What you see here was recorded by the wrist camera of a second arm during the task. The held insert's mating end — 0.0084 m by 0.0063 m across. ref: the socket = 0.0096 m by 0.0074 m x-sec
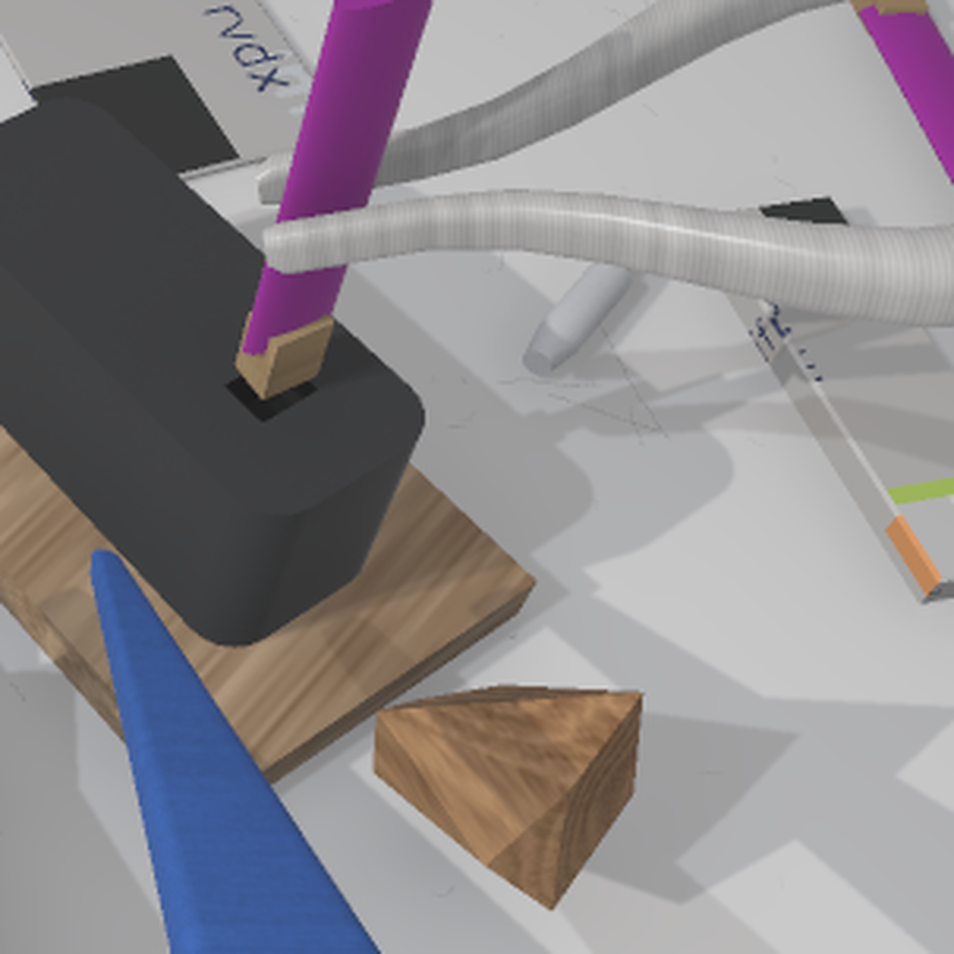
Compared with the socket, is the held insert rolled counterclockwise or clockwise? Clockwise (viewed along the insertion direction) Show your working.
Across its lower end, its midline runs from (262, 356) to (288, 388)
Matched to the socket, that would run from (260, 357) to (291, 387)
So it's rolled about 8° clockwise
Answer: Clockwise
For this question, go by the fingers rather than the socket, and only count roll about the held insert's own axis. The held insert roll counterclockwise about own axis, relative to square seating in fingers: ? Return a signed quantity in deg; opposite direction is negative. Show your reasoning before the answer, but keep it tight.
Across its lower end, its midline runs from (262, 356) to (288, 388)
Square in the fingers, that would run from (273, 354) to (277, 390)
So it's rolled about 30° counterclockwise
Answer: 30
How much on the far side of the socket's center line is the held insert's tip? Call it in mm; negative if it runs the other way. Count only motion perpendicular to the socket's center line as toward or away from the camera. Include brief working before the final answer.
Lower end at (275, 372), socket at (271, 387)
Gap along the axis ≈ 1.3 mm
Pushed straight in, it lands at (273, 379)
Its miss has a component of 9.1 px farther from the camera
Scale that way ≈ 5.9 px/mm
Offset = 9.1 / 5.9 = 1.5 mm
Answer: 1.5
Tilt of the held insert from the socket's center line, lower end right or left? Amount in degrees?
0 degrees
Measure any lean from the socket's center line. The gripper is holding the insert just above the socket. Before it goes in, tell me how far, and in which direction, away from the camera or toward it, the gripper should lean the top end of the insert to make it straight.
2 degrees, away from the camera
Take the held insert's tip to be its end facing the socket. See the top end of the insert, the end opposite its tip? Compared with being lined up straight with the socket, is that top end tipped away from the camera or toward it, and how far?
Toward the camera, 2 degrees.
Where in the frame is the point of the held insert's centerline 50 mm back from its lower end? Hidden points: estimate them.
(365, 66)
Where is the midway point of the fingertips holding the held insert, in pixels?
(261, 216)
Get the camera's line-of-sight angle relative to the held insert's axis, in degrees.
40 degrees
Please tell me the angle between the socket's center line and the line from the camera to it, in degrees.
42 degrees
